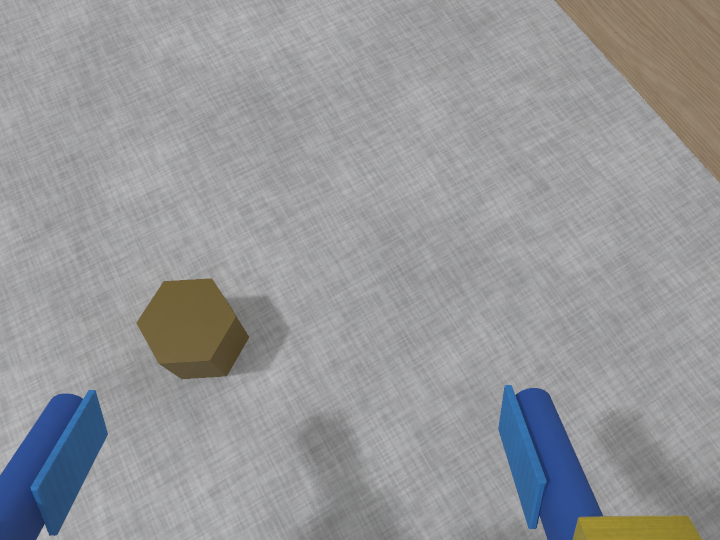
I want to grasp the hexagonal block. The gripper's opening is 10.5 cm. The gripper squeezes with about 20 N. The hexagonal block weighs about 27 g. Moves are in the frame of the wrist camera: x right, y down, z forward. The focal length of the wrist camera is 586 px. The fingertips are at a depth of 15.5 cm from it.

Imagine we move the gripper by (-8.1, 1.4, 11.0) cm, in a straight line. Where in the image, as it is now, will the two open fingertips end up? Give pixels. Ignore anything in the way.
(30, 383) and (263, 380)

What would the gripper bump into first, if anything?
The table

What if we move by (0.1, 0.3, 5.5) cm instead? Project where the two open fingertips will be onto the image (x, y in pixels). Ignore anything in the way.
(174, 383) and (467, 379)

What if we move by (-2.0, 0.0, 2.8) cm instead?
(78, 389) and (415, 385)

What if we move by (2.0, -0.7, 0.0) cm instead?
(180, 384) and (578, 380)

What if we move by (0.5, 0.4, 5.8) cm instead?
(187, 383) and (477, 380)

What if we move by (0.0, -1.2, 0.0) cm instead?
(102, 365) and (500, 360)

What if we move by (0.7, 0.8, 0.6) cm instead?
(138, 437) and (520, 432)

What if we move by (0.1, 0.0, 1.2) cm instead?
(124, 400) and (493, 395)
